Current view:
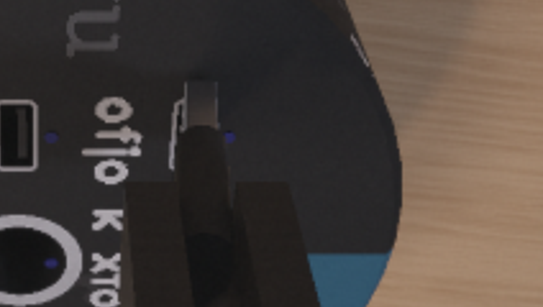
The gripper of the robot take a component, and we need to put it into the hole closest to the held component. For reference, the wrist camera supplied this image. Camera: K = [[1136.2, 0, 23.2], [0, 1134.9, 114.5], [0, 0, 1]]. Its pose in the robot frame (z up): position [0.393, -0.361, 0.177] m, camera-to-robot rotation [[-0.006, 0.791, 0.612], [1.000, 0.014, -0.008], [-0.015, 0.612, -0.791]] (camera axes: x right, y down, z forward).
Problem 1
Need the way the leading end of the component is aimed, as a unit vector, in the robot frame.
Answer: [0.00, 0.09, -1.00]
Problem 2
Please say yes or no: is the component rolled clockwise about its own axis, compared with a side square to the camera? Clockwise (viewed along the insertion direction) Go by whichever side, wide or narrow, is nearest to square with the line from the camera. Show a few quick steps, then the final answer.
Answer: Across its leading end, its midline runs from (182, 111) to (212, 113)
Square to the camera, that would run from (182, 112) to (212, 111)
So it's rolled about 6° clockwise
Final answer: yes
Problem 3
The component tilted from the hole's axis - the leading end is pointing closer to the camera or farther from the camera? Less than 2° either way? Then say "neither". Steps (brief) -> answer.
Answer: If it were straight, the component would be seen about 38° from end-on
It's seen about 37° from end-on
Its rear end leans 38 - 37 = 1° closer to the camera, so its leading end points farther from the camera
Final answer: neither
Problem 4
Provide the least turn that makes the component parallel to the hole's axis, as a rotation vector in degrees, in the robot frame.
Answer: [-5, 0, 0]
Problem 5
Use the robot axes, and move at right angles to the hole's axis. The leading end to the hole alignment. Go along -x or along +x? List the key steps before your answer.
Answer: Move right ≈ -1.3 mm, along [-0.23, 0.97, 0.00]
Move farther from the camera ≈ 5.5 mm, along [0.97, 0.23, 0.00]
x: -1.3 × -0.23 + 5.5 × 0.97 = 5.6 mm
Final answer: +x
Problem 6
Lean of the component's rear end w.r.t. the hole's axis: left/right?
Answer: left
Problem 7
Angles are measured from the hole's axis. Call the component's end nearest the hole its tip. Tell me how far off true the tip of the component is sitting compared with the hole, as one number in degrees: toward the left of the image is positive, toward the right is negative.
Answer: -5°
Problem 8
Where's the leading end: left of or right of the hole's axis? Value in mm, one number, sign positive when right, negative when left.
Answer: 1.3
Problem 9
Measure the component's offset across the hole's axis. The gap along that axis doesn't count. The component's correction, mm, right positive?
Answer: -1.3 mm
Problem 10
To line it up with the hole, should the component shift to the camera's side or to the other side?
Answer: the other side
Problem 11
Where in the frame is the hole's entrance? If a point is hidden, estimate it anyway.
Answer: (192, 136)
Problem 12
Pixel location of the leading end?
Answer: (197, 112)
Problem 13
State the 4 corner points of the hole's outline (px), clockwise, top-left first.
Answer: (178, 103), (213, 102), (206, 167), (172, 167)
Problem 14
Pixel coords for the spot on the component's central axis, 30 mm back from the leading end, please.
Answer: (201, 253)
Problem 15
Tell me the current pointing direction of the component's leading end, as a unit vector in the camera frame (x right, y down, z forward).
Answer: [0.10, -0.61, 0.79]
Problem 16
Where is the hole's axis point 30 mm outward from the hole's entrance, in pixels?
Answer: (215, 277)
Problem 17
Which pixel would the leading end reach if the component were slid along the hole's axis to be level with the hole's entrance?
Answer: (196, 106)
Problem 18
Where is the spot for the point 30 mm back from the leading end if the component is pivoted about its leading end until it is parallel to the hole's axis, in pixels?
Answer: (222, 254)
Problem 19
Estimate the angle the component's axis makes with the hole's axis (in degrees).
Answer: 5°
